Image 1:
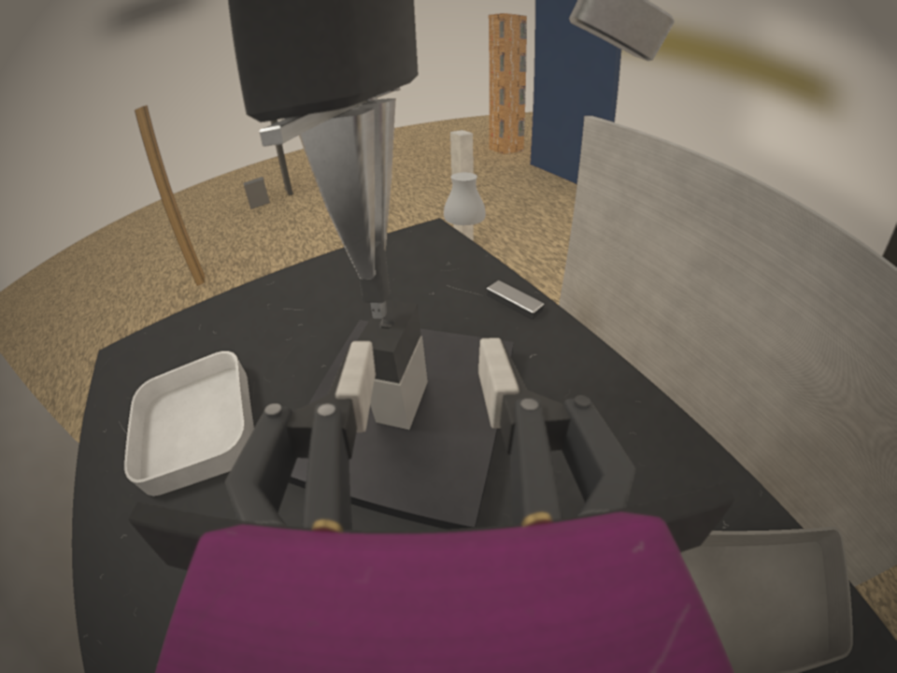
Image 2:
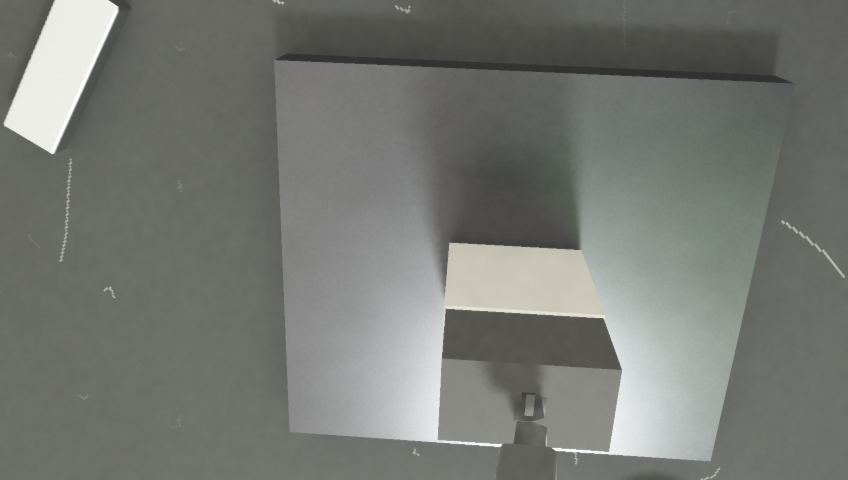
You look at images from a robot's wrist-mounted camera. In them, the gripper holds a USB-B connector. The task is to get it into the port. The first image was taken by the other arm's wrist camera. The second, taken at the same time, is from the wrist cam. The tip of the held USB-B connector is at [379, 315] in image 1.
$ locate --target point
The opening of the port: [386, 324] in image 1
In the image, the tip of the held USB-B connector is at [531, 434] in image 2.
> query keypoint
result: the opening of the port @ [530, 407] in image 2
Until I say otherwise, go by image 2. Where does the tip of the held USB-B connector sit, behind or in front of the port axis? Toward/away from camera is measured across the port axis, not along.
Behind
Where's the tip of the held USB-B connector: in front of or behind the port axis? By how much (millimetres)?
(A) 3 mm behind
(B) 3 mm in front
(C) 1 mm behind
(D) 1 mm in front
A
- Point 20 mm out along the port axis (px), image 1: [381, 297]
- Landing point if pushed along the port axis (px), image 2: [529, 418]
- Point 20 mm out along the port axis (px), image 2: [536, 458]
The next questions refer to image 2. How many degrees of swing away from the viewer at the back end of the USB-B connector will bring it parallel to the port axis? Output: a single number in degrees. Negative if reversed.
0
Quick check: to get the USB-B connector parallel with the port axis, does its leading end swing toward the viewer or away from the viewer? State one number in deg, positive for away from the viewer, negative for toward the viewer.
0
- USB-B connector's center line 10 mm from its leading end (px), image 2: [528, 461]
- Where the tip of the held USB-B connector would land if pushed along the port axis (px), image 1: [381, 324]
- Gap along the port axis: 7 mm
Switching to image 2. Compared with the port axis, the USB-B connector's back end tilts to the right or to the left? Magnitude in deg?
Left, 8 deg
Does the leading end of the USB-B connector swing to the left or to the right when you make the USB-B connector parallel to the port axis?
Left
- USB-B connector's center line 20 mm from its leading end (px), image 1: [374, 285]
